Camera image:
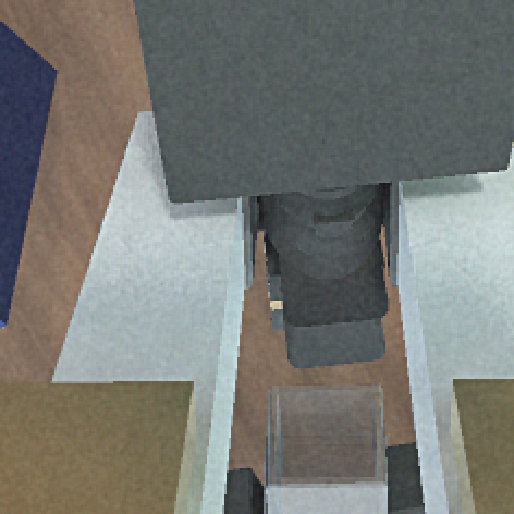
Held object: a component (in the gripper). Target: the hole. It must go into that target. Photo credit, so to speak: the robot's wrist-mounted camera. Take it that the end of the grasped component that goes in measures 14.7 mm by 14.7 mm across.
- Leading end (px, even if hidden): (320, 292)

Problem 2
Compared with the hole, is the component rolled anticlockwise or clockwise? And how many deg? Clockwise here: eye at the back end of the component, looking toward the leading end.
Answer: 6.3° anticlockwise

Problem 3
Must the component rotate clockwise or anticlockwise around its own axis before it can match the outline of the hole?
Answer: Clockwise
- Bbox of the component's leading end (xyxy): [280, 256, 362, 329]

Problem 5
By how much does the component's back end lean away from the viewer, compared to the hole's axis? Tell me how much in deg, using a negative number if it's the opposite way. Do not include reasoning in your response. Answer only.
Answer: -10.8

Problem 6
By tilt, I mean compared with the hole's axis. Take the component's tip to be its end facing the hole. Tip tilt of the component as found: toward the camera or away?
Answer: As found, the tip is tilted 10.8° away from the camera.
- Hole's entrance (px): (326, 432)

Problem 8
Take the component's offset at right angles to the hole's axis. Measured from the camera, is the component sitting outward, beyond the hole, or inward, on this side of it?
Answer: Outward

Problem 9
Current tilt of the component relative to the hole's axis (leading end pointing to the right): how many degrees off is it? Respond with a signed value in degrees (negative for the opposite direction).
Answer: -0.9

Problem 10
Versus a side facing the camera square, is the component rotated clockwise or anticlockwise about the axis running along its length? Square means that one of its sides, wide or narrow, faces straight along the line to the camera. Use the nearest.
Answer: Anticlockwise
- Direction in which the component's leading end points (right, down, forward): [0.02, 0.70, 0.71]
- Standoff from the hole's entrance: 27.7 mm
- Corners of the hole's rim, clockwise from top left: (277, 390), (373, 389), (378, 476), (275, 478)

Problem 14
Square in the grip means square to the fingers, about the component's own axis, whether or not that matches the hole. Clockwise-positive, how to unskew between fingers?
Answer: +6.3°

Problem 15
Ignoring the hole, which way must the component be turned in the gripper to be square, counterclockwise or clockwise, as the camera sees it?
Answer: It must be turned clockwise in the gripper.
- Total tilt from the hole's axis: 10.9°
